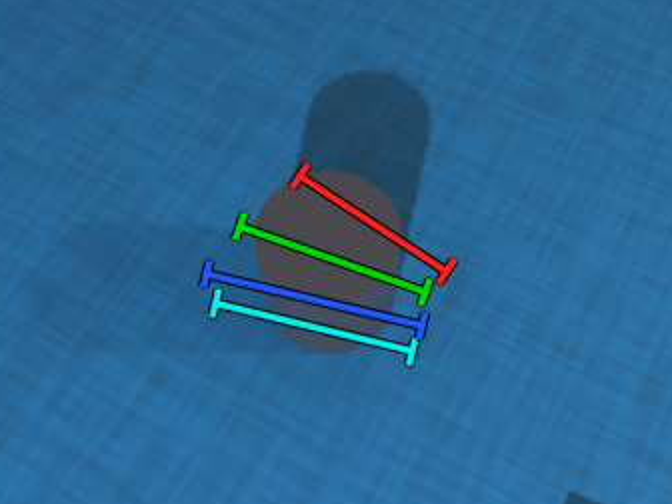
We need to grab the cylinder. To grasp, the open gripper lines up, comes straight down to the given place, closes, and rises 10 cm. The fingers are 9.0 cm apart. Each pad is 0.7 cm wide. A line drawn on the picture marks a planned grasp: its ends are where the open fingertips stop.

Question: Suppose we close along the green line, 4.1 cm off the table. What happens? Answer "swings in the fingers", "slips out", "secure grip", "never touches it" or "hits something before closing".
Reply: secure grip
